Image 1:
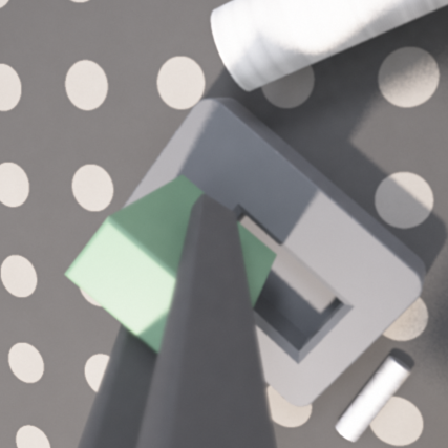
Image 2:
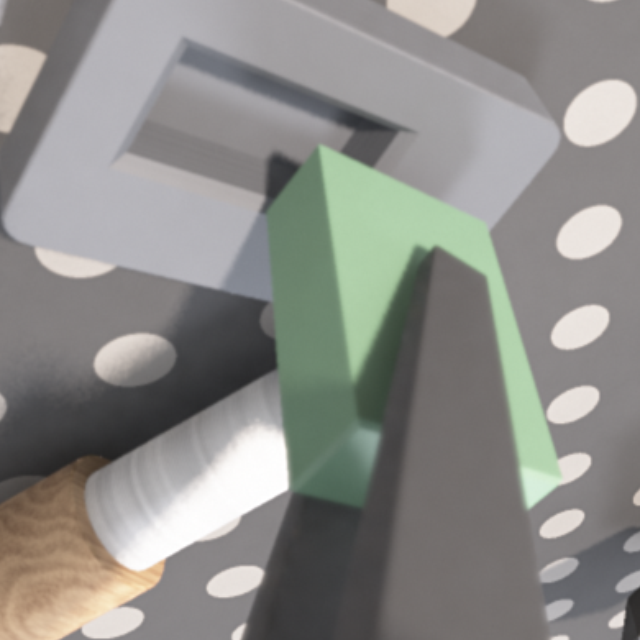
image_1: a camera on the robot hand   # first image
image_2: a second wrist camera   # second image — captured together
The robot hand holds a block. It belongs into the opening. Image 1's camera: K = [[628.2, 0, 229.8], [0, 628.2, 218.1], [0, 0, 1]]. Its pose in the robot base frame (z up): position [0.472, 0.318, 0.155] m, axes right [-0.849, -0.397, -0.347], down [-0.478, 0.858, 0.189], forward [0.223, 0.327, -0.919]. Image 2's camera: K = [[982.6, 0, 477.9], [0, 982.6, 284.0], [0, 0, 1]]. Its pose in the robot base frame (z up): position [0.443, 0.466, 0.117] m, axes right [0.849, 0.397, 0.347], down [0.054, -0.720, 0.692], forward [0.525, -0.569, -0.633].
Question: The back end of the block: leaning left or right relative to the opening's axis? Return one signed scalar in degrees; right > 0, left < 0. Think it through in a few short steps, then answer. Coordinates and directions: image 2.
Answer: Tip at (379, 214)
20 mm back along its center line: (396, 304)
If it were straight, that would be at (417, 302)
The difference has a component of 20.5 px left
At about 6.82 px/mm, that's 20.5 / 6.82 = 3.0 mm
Its back end leans asin(3.0 / 20) = 9° that way, so its tip points right
Answer: -9
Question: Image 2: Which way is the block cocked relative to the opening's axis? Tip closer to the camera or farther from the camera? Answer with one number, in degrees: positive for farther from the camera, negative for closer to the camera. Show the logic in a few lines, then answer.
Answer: Tip at (379, 214)
20 mm back along its center line: (396, 304)
If it were straight, that would be at (417, 302)
The difference has a component of 4.4 px closer to the camera
At about 4.37 px/mm, that's 4.4 / 4.37 = 1.0 mm
Its back end leans asin(1.0 / 20) = 3° that way, so its tip points farther from the camera
Answer: +3
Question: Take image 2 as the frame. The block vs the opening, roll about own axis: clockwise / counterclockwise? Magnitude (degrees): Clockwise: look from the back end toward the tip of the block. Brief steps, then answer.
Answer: Across its tip, its midline runs from (295, 177) to (453, 247)
Matched to the opening, that would run from (294, 178) to (454, 246)
So it's rolled about 1° clockwise
Answer: 1 degree clockwise
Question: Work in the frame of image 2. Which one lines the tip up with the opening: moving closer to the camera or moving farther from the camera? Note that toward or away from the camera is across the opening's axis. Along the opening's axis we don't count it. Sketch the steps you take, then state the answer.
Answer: Image 2: tip at (379, 214), opening at (272, 149)
Image 1: tip at (212, 234), opening at (268, 284)
Let g be the gap along the axis, d the offset away from image 2's camera, and s the offset to the right in image 2
s ≈ 11.5 mm
In image 2 it looks 14.9 mm out along the axis: 0.63 g + 0.77 d - 0.05 s = 14.9
In image 1 it looks 1.4 mm out along the axis: 0.41 g - 0.56 d + 0.72 s = 1.4
Solving: g = 5.0 mm, d = 16.0 mm
Answer: closer
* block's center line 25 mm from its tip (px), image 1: (188, 261)
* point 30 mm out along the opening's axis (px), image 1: (229, 322)
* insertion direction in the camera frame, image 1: [0.35, -0.19, 0.92]
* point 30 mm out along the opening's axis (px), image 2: (322, 288)
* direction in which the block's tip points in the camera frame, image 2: [-0.20, -0.71, 0.68]
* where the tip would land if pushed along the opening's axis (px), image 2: (370, 194)
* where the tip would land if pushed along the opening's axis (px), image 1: (219, 230)
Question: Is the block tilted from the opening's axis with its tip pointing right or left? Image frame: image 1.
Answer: left
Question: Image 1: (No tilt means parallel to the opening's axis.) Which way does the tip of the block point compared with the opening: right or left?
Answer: Left
